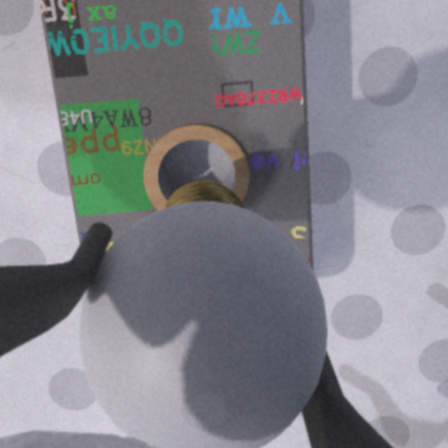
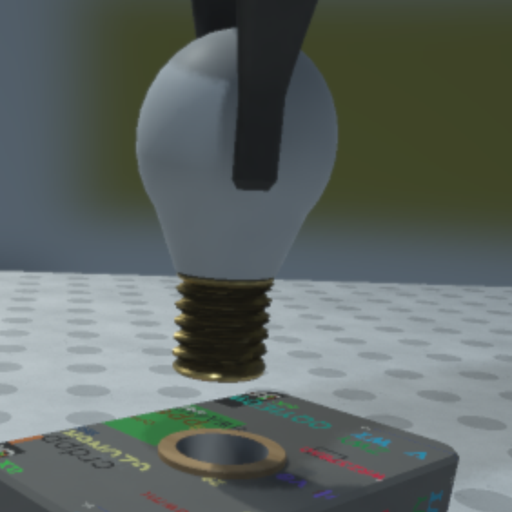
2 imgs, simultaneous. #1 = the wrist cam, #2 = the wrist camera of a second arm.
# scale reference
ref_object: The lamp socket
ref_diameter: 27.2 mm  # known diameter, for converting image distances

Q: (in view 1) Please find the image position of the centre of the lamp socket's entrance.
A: x=196, y=177

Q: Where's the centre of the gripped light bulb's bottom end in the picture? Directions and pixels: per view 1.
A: x=203, y=218

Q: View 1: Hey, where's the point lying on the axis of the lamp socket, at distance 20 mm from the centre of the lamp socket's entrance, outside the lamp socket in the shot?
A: x=195, y=195

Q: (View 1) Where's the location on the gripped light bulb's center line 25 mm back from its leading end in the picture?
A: x=203, y=254

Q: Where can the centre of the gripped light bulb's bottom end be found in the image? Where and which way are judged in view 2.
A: x=217, y=371

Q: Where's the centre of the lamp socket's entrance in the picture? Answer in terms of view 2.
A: x=222, y=448

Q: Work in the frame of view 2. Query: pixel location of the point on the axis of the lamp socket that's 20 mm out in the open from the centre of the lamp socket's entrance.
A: x=227, y=380

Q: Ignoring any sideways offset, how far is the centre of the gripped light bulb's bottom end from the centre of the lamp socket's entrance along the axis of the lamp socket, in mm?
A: 24.0 mm

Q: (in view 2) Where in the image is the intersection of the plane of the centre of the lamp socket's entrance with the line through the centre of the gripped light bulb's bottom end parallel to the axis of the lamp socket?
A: x=211, y=454

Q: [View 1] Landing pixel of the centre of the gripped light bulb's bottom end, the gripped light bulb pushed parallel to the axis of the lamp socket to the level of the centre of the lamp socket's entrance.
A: x=204, y=194

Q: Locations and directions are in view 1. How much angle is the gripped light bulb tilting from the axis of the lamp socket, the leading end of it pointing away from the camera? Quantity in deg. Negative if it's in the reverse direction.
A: 0

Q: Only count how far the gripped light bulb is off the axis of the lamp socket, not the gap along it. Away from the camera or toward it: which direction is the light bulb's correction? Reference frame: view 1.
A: Toward the camera.

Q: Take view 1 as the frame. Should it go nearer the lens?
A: Yes

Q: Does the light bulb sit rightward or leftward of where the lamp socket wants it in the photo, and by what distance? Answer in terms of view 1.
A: Rightward, 3.0 mm

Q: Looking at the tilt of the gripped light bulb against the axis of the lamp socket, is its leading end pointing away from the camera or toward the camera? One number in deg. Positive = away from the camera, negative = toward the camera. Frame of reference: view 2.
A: 1
